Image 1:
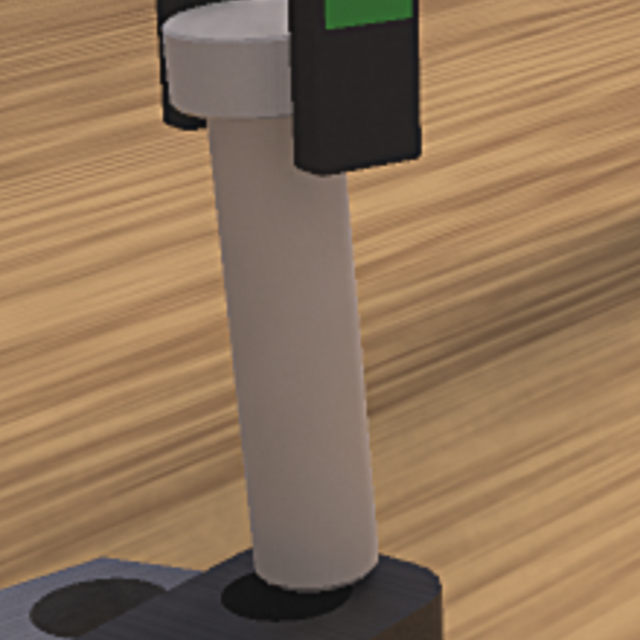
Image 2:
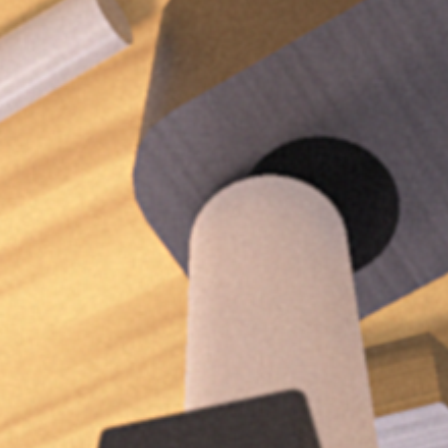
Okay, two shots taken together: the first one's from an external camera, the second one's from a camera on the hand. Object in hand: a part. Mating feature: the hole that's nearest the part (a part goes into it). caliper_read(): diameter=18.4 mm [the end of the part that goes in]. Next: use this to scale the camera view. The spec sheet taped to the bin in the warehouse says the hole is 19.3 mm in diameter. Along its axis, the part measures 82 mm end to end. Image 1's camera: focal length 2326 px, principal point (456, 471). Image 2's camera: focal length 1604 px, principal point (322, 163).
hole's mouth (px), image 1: (286, 593)
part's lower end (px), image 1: (317, 568)
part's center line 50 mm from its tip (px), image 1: (286, 245)
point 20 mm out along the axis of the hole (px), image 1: (277, 466)
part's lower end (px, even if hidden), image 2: (268, 242)
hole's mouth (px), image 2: (319, 209)
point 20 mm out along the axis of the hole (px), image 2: (324, 293)
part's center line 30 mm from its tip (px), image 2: (276, 378)
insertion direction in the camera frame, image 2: [-0.03, -0.42, 0.91]
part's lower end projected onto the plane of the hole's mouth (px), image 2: (268, 237)
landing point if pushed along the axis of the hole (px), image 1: (318, 576)
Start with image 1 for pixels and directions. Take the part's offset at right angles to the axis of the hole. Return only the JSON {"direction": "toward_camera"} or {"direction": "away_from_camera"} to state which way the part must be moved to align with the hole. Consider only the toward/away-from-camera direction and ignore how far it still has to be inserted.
{"direction": "toward_camera"}
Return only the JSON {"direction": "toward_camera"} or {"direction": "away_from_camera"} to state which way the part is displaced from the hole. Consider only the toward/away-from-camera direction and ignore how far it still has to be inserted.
{"direction": "away_from_camera"}
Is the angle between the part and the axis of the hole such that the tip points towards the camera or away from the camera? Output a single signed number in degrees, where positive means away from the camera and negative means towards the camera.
1
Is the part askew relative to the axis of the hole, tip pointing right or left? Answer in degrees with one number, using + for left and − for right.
-2
